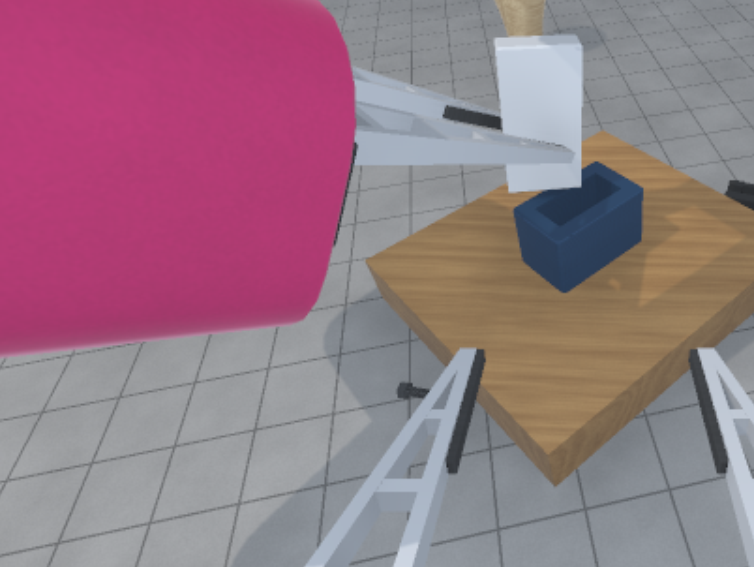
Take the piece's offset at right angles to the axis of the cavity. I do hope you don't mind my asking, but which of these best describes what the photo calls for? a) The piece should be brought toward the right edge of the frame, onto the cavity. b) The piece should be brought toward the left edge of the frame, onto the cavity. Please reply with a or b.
a
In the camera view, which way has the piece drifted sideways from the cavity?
To the left
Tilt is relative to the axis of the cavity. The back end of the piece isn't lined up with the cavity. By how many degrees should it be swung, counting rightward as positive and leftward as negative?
-4°
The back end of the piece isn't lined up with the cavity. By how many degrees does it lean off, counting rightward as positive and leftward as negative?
+4°
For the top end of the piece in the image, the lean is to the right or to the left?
right
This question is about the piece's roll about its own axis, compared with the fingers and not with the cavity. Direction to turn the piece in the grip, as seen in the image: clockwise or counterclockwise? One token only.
counterclockwise
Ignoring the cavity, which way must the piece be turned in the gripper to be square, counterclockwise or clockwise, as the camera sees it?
It must be turned counterclockwise in the gripper.
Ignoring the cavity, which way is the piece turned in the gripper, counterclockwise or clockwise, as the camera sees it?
It's turned clockwise in the gripper.
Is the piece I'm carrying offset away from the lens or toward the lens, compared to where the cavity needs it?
It's offset away from the lens.
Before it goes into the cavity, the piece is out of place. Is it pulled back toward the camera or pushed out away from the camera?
Pushed out
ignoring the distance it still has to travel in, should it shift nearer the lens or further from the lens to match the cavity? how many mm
nearer the lens, 8.0 mm
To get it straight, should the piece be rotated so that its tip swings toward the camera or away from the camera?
Away from the camera
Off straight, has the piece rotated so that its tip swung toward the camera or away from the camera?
Toward the camera
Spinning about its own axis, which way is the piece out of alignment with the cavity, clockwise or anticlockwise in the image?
It's out clockwise.
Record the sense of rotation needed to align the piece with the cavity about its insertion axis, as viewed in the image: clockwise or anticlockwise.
anticlockwise
